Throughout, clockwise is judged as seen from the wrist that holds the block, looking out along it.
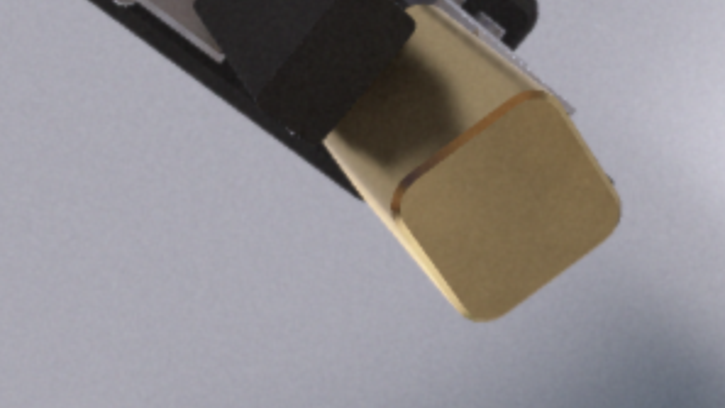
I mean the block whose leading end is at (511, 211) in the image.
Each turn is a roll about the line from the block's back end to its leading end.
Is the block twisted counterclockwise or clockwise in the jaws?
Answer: counterclockwise

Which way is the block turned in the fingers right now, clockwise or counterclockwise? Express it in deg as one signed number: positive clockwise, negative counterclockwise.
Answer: -15
